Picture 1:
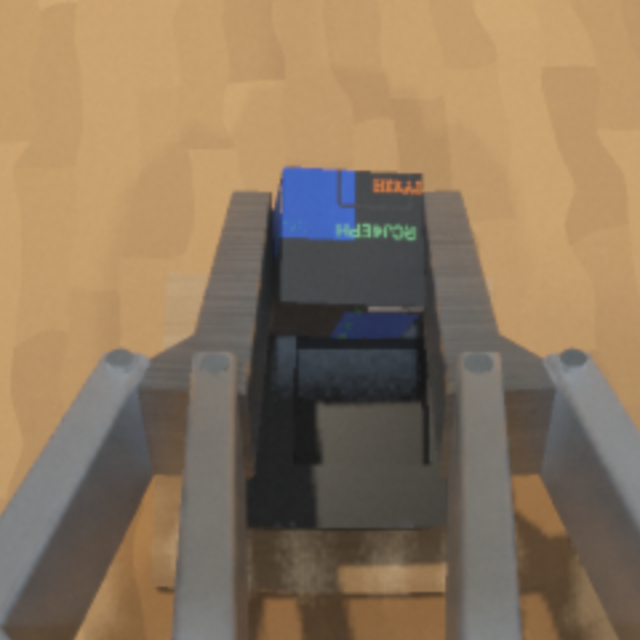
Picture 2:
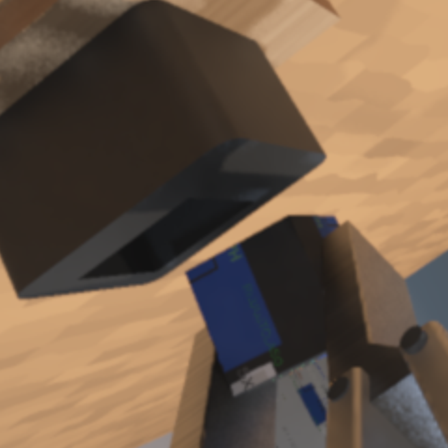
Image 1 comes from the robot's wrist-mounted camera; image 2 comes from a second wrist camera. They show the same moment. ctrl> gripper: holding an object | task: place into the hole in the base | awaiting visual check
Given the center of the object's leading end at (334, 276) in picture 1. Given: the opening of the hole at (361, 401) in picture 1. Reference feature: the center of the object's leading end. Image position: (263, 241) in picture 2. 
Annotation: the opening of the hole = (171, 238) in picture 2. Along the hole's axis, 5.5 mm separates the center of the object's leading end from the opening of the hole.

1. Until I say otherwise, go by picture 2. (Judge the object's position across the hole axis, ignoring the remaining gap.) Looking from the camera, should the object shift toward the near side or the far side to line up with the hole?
Near side
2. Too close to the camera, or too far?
Too far.
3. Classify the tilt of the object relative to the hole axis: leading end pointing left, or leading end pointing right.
Right
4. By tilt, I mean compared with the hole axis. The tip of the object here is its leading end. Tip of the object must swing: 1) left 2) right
1
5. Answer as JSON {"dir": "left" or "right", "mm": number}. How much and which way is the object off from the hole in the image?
{"dir": "right", "mm": 17.2}
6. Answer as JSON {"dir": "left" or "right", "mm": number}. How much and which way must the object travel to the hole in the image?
{"dir": "left", "mm": 17.2}
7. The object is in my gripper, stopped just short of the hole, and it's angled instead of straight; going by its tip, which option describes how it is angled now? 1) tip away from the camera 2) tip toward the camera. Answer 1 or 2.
2
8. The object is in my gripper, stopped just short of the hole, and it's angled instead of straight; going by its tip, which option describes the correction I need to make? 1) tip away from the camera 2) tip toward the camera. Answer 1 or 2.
1
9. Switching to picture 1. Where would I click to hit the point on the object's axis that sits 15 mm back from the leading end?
(343, 256)
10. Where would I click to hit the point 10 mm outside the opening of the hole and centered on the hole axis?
(364, 393)
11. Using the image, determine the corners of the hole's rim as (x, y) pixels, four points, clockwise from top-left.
(295, 336), (426, 337), (430, 464), (293, 465)
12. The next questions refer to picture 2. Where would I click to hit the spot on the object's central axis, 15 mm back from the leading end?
(289, 302)
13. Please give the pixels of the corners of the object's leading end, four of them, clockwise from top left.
(184, 271), (288, 214), (334, 214), (241, 265)
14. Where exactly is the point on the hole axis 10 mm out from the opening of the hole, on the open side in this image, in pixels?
(192, 280)
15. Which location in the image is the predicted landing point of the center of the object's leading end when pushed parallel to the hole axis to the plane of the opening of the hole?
(251, 221)
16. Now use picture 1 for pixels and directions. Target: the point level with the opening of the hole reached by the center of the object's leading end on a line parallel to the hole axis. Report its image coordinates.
(333, 283)
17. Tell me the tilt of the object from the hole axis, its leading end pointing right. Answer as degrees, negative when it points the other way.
-6
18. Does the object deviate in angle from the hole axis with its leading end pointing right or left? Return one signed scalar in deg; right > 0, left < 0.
-6
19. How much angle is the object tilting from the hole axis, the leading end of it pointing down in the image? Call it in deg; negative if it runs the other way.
0
